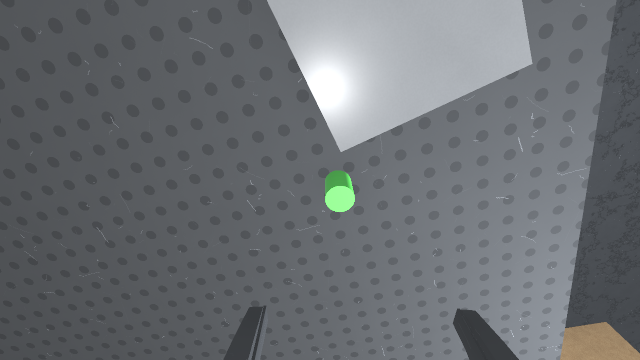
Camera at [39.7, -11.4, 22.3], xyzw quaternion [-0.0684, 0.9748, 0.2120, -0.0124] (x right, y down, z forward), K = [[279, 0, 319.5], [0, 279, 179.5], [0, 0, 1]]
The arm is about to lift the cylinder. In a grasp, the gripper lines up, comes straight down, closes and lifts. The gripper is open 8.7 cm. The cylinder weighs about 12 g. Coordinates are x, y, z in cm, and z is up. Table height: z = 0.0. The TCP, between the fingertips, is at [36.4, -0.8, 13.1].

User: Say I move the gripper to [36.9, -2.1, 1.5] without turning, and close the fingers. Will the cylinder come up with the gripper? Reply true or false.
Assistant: true

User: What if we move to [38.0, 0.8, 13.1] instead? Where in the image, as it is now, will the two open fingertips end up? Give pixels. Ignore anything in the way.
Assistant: [231, 331] and [410, 334]

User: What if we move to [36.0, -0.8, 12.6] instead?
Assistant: [276, 306] and [458, 308]

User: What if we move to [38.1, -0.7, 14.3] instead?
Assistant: [220, 333] and [425, 336]
